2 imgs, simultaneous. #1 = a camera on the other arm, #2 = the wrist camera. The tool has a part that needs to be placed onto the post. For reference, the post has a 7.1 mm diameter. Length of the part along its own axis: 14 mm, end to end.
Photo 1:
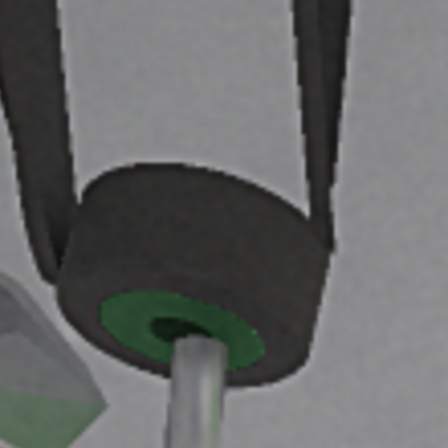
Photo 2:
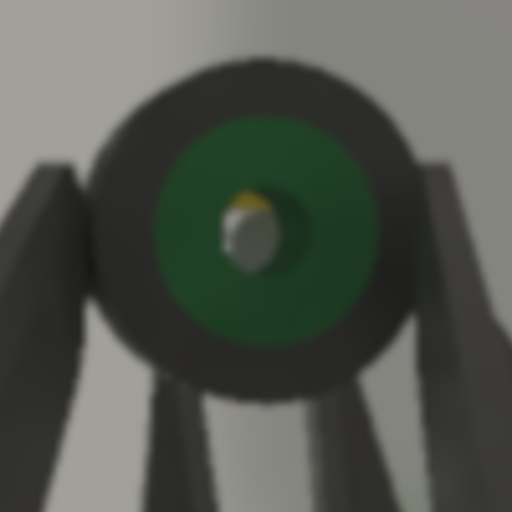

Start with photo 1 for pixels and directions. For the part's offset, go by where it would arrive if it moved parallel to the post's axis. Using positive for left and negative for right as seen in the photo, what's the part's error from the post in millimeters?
+2.7 mm
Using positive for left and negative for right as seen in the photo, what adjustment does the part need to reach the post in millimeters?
-2.7 mm
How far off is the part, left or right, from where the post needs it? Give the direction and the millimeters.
2.7 mm left
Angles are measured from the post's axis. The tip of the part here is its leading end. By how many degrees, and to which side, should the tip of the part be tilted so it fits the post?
8° to the right
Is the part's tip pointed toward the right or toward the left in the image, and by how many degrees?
Toward the left, 8°
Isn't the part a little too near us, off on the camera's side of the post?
No
